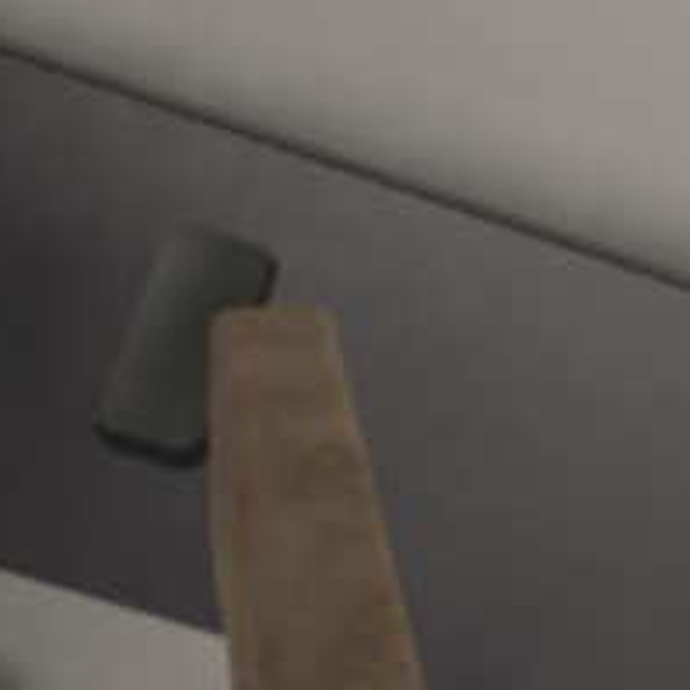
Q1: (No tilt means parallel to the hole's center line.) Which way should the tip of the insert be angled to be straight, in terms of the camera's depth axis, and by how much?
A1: Away from the camera, 13°

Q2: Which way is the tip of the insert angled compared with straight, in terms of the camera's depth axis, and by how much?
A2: Toward the camera, 13°

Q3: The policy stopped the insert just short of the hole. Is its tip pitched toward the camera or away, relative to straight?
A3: Its tip is pitched toward the camera.

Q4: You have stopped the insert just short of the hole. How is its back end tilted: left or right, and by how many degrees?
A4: Left, 3°

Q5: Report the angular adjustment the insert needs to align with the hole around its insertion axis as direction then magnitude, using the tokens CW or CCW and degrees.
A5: CW 22

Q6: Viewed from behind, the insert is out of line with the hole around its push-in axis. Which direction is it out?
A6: Counterclockwise

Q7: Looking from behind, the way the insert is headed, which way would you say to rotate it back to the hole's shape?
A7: Clockwise.

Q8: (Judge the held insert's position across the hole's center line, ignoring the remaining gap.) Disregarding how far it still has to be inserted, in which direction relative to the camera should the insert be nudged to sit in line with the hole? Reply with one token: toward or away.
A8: away

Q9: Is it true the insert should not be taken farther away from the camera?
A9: No

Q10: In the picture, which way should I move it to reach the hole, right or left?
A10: left

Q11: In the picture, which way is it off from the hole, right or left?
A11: right

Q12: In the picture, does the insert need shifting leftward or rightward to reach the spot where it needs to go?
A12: It needs shifting leftward.
